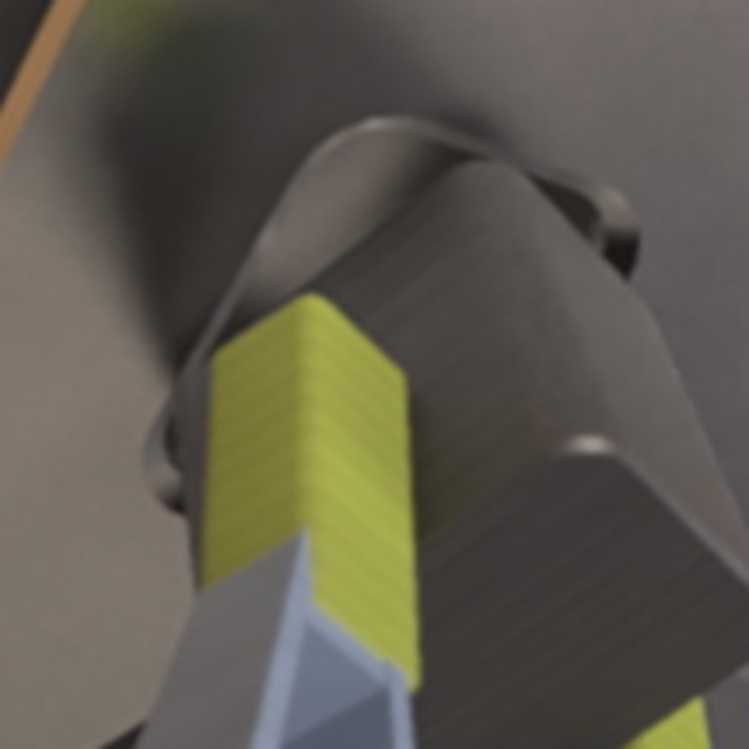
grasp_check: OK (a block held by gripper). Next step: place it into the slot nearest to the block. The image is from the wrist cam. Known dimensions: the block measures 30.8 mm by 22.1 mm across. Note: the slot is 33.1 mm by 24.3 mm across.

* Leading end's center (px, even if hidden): [413, 366]
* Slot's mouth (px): [389, 357]
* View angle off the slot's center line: 40°
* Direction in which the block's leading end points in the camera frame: [-0.12, -0.57, 0.82]
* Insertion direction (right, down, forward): [-0.24, -0.61, 0.76]
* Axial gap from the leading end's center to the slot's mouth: 4 mm
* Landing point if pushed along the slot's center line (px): [399, 336]
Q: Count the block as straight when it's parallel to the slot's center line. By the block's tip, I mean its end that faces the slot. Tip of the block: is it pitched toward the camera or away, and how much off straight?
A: Away, 6°
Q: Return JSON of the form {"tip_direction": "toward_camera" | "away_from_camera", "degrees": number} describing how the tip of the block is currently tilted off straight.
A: {"tip_direction": "away_from_camera", "degrees": 6}
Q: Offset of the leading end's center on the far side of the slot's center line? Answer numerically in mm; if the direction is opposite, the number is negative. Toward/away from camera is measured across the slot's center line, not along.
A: -1
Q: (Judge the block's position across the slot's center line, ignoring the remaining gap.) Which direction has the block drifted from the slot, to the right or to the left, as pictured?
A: It has drifted to the right.
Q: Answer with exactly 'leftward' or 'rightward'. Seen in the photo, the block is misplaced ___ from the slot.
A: rightward
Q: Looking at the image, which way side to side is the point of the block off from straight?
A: Right
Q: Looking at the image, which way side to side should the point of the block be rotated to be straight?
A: Left
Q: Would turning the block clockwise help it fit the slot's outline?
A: No.
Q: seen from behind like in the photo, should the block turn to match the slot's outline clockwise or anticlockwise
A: anticlockwise
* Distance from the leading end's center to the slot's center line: 2 mm
